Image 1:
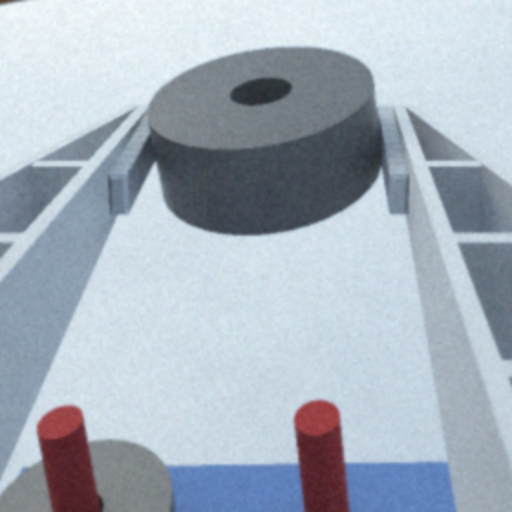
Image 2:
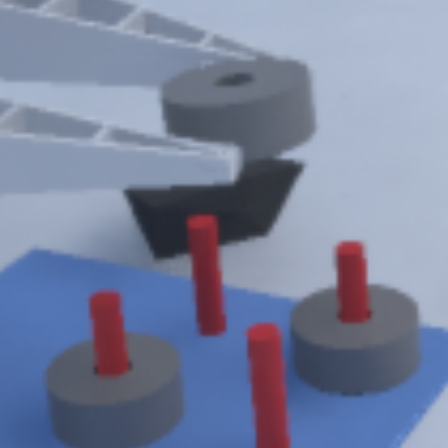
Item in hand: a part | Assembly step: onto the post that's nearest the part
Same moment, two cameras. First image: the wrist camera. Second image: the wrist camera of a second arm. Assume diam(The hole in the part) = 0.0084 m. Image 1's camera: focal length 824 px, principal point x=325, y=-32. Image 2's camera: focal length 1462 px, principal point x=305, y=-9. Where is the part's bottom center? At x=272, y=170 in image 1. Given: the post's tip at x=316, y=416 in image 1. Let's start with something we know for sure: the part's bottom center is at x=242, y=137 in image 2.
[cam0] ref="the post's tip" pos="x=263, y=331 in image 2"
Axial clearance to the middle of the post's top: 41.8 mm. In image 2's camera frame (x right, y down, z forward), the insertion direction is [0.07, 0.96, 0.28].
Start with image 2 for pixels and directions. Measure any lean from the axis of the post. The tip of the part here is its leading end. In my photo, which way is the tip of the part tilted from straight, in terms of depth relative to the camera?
Toward the camera
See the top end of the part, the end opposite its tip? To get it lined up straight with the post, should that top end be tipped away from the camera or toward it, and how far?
Toward the camera, 3.3 degrees.
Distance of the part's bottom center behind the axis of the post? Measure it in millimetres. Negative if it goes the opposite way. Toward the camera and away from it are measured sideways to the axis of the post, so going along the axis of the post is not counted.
3
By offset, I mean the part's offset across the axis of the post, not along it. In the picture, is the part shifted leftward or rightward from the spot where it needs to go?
It's shifted leftward.
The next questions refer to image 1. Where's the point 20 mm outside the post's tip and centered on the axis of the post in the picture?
x=304, y=300
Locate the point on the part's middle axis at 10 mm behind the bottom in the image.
x=263, y=105
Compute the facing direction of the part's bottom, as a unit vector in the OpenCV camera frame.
[0.11, 0.95, 0.29]
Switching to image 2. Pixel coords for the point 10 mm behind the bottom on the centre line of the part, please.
x=235, y=90
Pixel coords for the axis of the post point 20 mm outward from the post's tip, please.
x=255, y=243
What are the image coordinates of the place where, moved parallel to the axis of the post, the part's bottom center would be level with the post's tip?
x=259, y=324
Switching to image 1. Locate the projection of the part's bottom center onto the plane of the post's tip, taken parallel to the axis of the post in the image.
x=301, y=427
